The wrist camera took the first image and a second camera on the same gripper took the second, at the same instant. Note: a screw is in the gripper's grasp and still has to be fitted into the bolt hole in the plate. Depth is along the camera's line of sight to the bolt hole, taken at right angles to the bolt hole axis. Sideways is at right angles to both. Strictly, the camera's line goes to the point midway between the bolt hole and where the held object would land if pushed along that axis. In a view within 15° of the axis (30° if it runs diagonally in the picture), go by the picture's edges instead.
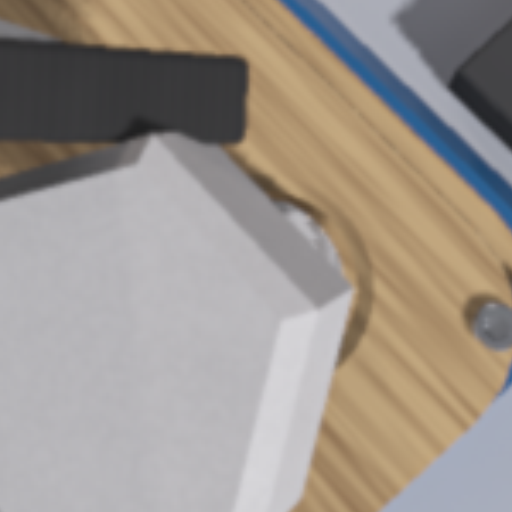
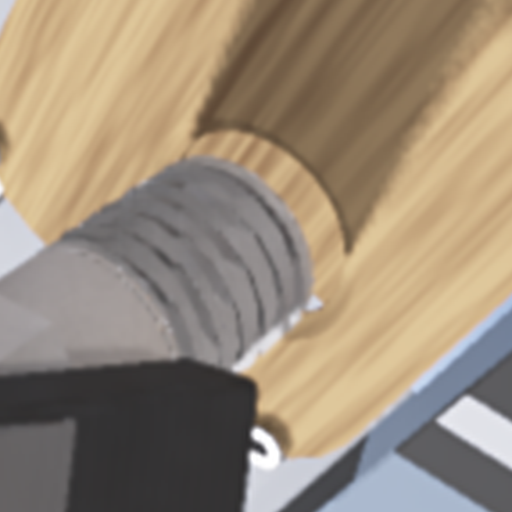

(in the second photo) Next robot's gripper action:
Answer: It's lined up and straight, so slide it straight in.
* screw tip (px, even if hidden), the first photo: [259, 284]
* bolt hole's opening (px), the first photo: [265, 281]
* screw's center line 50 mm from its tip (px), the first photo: [93, 360]
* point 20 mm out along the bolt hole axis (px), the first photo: [215, 304]
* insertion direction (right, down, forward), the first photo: [0.37, 0.07, 0.93]
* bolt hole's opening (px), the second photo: [247, 230]
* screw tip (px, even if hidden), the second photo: [232, 242]
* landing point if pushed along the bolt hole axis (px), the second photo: [247, 230]
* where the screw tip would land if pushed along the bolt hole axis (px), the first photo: [265, 281]

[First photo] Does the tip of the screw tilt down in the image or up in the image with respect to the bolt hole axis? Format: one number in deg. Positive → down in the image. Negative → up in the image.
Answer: 0
